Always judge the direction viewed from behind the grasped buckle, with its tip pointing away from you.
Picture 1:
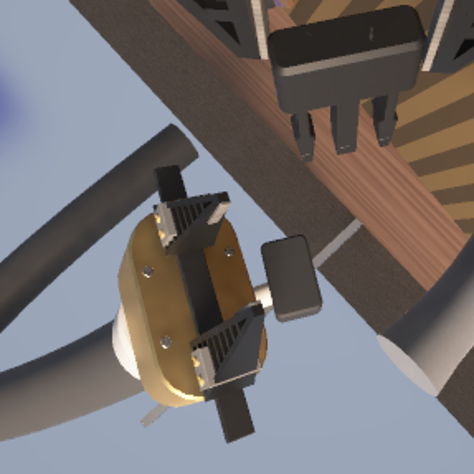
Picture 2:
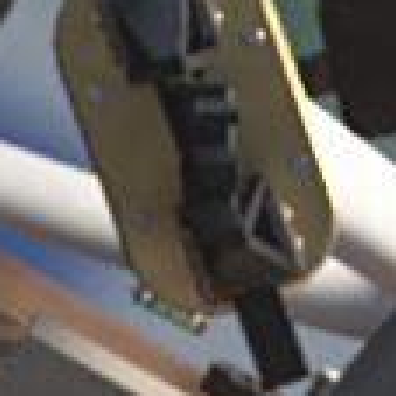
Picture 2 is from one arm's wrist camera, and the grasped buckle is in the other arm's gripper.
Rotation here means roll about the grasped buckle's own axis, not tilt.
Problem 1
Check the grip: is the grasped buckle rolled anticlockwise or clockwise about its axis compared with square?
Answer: Anticlockwise
